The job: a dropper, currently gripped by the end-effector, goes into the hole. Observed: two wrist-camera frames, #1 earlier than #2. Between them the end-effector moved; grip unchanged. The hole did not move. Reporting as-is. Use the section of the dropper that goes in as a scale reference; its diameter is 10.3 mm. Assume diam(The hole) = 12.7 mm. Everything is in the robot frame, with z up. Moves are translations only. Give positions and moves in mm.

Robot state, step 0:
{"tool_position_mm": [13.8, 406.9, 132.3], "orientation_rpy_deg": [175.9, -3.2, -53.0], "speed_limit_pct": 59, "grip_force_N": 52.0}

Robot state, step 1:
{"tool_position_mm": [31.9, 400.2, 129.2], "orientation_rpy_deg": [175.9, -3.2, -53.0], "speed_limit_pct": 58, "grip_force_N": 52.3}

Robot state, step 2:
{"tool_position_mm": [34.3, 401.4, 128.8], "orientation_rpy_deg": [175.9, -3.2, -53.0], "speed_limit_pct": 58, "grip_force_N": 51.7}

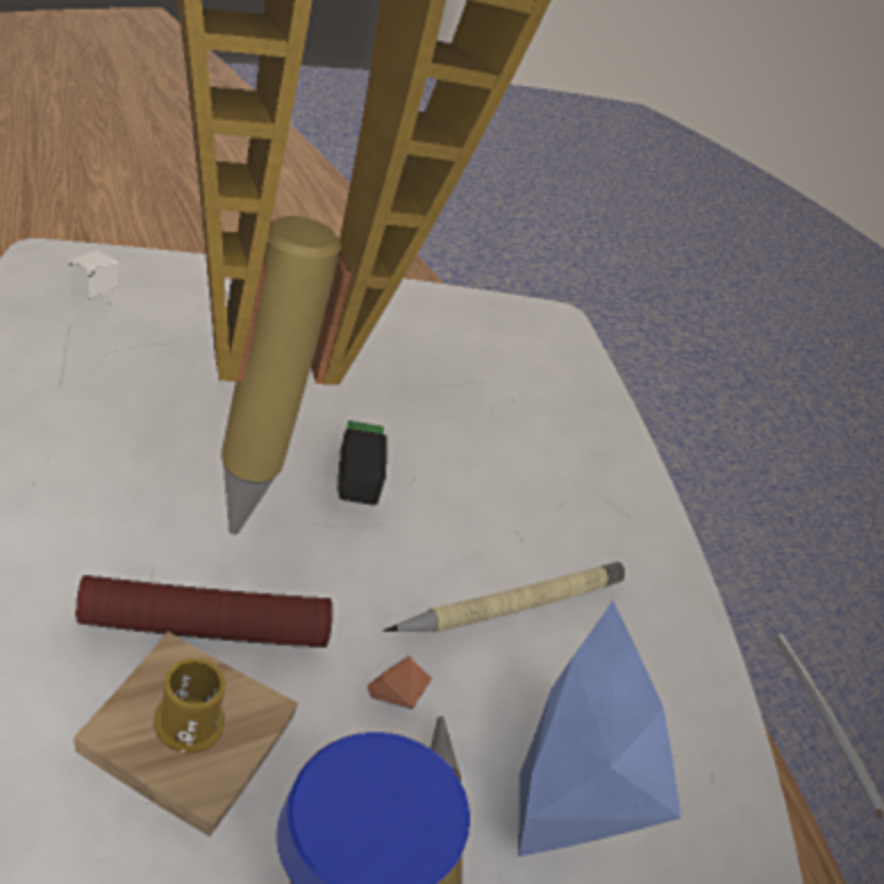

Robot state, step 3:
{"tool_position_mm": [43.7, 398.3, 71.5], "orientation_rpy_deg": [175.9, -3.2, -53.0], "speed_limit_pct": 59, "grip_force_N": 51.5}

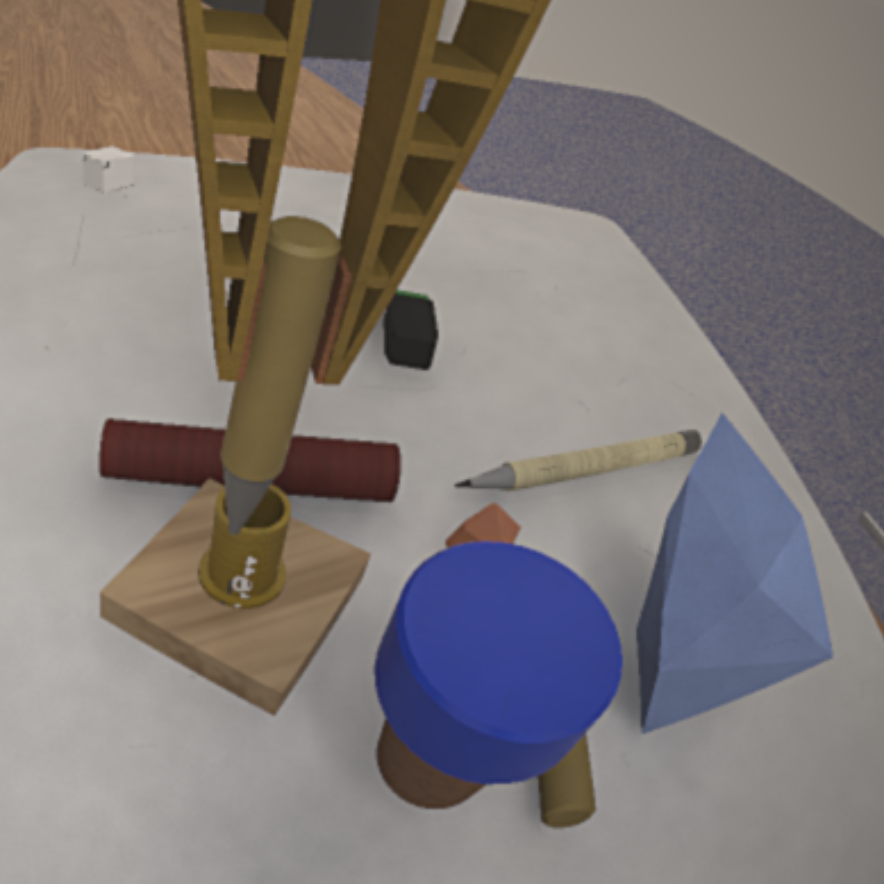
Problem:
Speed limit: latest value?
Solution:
59%

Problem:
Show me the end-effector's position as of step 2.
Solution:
[34.3, 401.4, 128.8]
